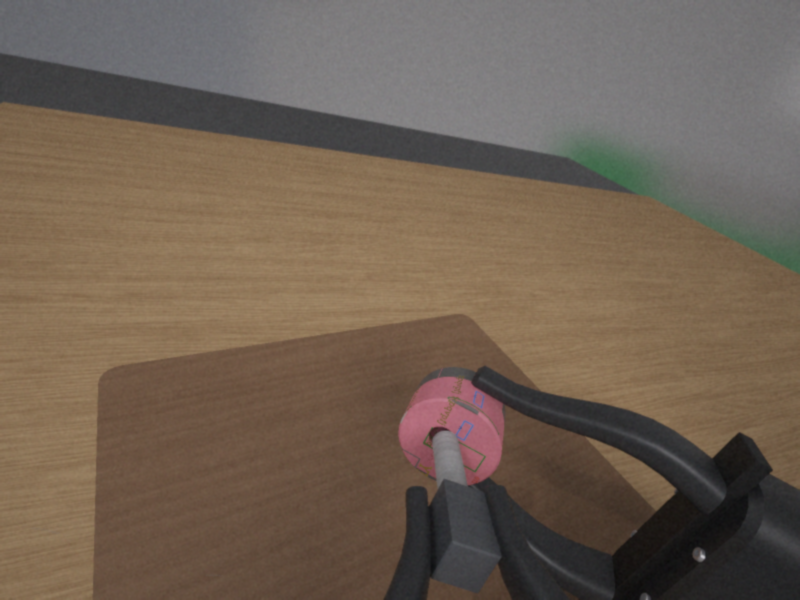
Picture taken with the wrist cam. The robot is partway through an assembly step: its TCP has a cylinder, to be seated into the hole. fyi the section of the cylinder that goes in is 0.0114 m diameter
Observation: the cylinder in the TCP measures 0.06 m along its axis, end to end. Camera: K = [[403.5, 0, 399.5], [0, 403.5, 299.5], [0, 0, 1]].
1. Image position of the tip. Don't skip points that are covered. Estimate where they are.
x=445, y=441
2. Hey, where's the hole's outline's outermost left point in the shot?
x=429, y=432
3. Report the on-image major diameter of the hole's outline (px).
27 px
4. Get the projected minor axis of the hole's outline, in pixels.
21 px
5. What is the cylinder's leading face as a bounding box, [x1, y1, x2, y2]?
[432, 430, 458, 452]
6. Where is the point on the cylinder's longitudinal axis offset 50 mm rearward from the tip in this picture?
x=461, y=541
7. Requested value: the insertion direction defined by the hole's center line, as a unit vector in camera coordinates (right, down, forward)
[0.30, -0.33, 0.90]
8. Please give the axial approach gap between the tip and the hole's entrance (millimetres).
4.8 mm
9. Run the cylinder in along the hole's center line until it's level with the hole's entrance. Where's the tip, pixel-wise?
x=447, y=435
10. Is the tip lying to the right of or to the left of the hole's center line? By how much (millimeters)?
right, 2.2 mm
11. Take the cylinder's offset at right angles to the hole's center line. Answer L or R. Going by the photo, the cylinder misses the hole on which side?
R
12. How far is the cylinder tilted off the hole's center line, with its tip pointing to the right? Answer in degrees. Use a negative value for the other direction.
-16
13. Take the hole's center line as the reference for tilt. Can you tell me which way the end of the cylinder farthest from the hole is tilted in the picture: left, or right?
Right
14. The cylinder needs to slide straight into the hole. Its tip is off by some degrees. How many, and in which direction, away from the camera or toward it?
6 degrees, away from the camera.
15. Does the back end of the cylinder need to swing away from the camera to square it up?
Yes
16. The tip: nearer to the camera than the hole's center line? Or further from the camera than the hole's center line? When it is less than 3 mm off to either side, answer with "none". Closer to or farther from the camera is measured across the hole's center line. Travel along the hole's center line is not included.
none
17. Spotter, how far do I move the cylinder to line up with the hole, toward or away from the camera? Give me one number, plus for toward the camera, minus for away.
-2.4 mm
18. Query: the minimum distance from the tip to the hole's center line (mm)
3.2 mm
